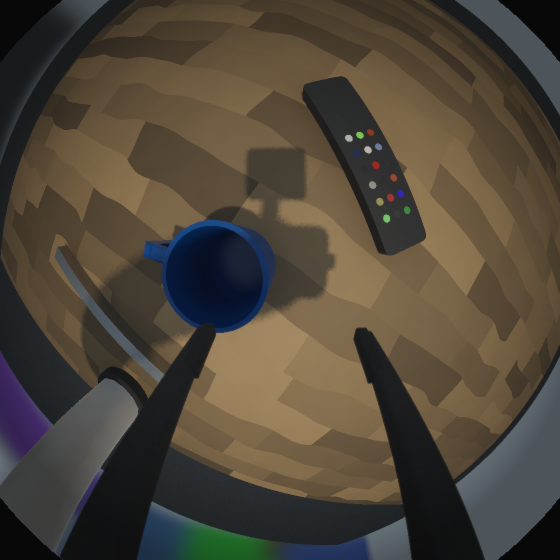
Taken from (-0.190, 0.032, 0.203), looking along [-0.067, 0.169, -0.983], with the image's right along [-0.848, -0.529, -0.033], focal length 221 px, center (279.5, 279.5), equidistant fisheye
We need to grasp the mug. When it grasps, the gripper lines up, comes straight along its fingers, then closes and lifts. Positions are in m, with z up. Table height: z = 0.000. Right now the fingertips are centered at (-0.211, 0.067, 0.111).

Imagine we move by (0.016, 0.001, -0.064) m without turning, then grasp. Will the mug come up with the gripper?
Yes

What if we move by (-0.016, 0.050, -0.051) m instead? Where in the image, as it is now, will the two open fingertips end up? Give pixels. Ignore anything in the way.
(226, 363) and (311, 367)

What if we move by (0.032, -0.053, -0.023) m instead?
(226, 202) and (348, 205)

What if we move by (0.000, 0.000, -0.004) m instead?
(218, 326) and (351, 330)

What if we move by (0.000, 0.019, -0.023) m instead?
(214, 338) and (324, 342)

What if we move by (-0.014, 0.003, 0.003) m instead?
(236, 352) and (373, 353)

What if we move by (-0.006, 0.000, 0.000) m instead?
(226, 336) and (363, 339)

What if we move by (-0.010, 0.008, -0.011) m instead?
(231, 342) and (353, 345)
